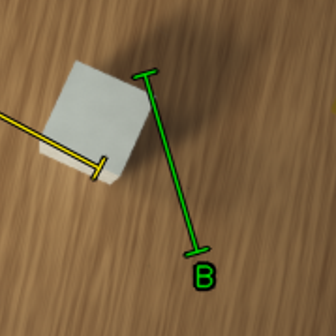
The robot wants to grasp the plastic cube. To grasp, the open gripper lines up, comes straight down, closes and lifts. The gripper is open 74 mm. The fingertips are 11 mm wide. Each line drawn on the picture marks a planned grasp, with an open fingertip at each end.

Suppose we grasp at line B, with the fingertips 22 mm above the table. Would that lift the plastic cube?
No.
